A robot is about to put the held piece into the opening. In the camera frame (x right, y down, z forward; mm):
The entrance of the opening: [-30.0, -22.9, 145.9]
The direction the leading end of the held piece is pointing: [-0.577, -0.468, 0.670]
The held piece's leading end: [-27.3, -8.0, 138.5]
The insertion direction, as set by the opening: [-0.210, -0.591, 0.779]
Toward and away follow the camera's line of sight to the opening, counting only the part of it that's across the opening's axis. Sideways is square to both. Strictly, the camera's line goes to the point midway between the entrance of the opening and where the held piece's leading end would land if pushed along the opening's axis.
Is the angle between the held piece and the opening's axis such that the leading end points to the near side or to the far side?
Far side

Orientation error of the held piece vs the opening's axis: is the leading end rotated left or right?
Left

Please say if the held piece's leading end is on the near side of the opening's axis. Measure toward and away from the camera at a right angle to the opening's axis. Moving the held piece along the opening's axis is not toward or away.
No
